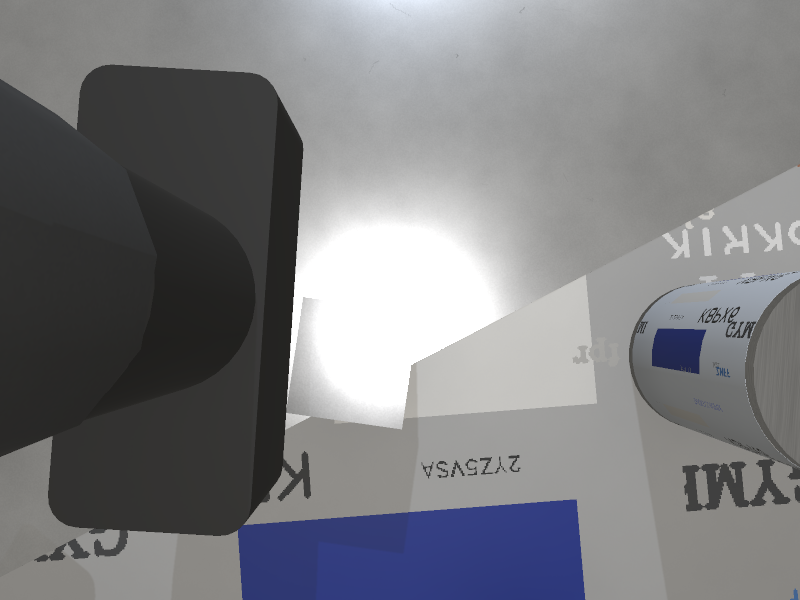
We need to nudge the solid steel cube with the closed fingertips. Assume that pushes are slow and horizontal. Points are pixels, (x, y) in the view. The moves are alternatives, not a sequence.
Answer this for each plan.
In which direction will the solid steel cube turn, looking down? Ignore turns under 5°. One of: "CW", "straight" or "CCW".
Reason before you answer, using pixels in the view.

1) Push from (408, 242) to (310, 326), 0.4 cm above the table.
Center of mass: (356, 359)
Looking along the push, its line passes 2.8 cm right of the center of mass.
Pushing on the right turns it counterclockwise.
Answer: CCW

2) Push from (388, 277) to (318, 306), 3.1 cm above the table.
Center of mass: (356, 359)
Looking along the push, its line passes 2.9 cm right of the center of mass.
Pushing on the right turns it counterclockwise.
Answer: CCW

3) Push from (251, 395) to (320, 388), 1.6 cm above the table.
Center of mass: (356, 359)
Looking along the push, its line passes 1.3 cm right of the center of mass.
Pushing on the right turns it counterclockwise.
Answer: CCW

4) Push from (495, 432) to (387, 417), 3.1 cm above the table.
Center of mass: (356, 359)
Looking along the push, its line passes 2.4 cm left of the center of mass.
Pushing on the left turns it clockwise.
Answer: CW

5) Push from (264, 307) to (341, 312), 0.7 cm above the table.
Center of mass: (356, 359)
Looking along the push, its line passes 2.2 cm left of the center of mass.
Pushing on the left turns it clockwise.
Answer: CW

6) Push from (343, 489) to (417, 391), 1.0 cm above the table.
Center of mass: (356, 359)
Looking along the push, its line passes 3.4 cm right of the center of mass.
Pushing on the right turns it counterclockwise.
Answer: CCW
